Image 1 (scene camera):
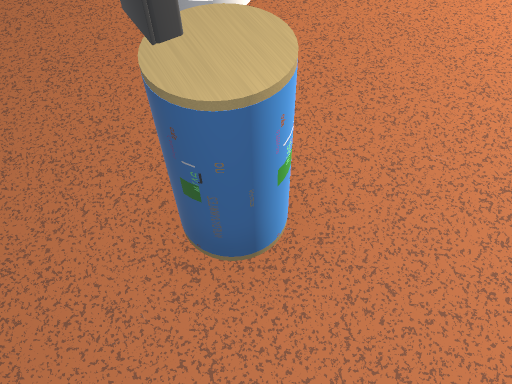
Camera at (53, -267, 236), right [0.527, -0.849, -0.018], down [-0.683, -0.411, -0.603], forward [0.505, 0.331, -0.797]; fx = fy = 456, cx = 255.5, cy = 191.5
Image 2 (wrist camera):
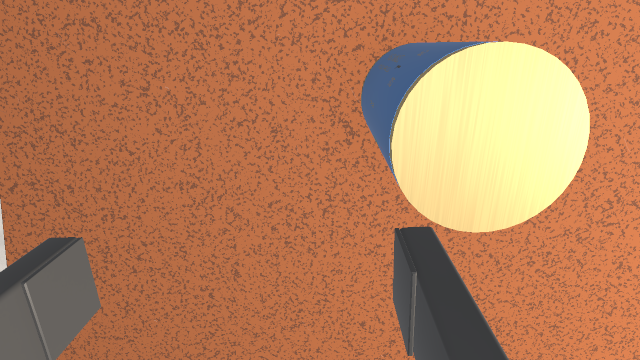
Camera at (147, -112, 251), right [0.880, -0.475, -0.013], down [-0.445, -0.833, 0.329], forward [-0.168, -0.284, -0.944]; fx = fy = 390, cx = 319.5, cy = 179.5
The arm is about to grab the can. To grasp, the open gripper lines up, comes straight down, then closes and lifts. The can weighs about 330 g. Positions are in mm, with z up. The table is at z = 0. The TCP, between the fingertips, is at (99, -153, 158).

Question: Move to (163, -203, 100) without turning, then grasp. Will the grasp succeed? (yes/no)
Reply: no
